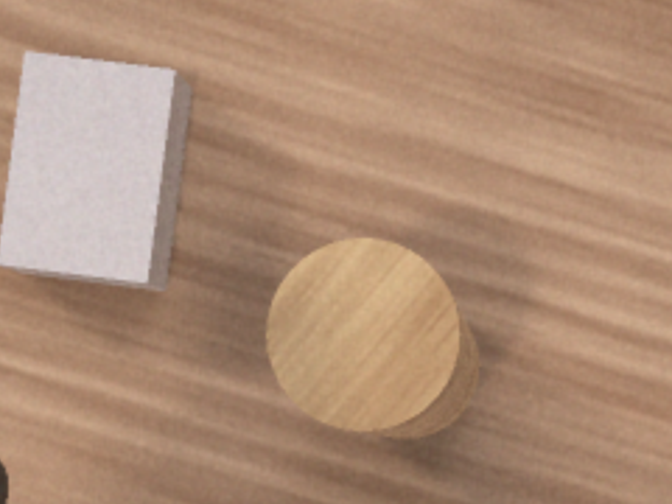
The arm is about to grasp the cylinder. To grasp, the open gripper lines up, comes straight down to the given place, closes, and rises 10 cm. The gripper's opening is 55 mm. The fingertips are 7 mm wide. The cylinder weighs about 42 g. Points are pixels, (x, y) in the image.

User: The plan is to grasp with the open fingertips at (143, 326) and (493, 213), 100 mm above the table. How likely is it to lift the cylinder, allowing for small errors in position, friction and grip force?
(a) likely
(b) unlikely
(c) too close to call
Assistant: c
